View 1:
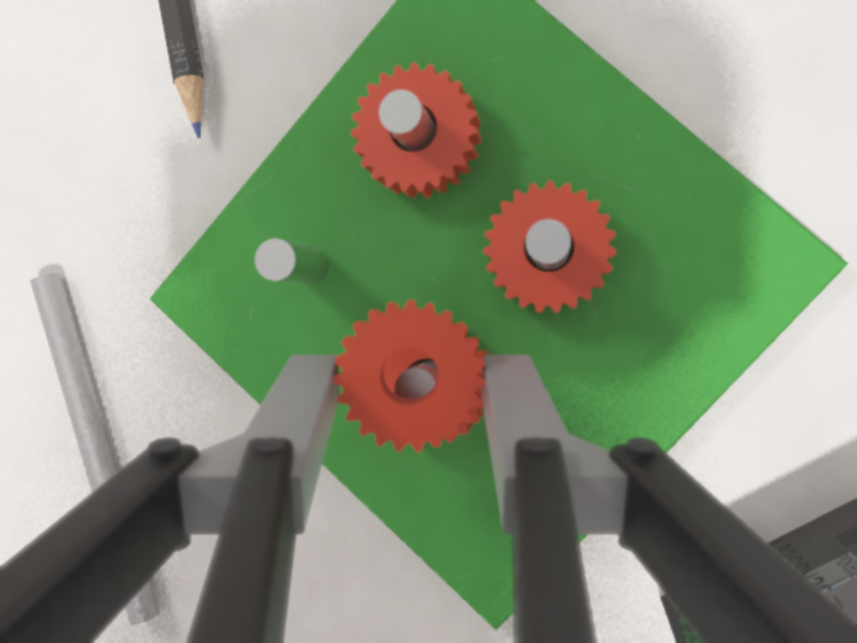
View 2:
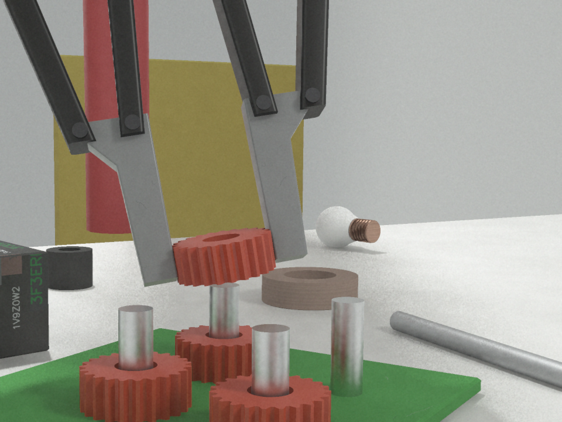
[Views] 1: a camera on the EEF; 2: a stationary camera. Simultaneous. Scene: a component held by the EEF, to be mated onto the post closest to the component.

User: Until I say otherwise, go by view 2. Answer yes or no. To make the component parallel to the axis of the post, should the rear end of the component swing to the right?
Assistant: Yes
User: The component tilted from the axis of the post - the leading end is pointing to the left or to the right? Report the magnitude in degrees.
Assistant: Right, 9°
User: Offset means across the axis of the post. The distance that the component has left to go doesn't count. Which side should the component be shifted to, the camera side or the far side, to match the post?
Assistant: The far side, 4.0 mm.
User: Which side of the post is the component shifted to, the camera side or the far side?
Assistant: The camera side, 4.0 mm.
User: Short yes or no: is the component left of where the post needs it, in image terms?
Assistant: No
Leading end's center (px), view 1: (410, 371)
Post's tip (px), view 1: (415, 389)
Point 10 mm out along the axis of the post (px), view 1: (406, 394)
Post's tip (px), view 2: (224, 284)
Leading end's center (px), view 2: (227, 274)
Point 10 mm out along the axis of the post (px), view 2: (224, 251)
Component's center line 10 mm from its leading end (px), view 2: (221, 240)
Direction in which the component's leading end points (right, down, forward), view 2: [0.15, 0.98, 0.12]
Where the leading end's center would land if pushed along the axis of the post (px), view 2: (226, 287)
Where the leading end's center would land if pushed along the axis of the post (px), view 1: (414, 369)
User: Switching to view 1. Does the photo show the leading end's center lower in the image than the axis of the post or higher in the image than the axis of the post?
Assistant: Higher
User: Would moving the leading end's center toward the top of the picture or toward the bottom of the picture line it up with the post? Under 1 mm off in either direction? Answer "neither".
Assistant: Down
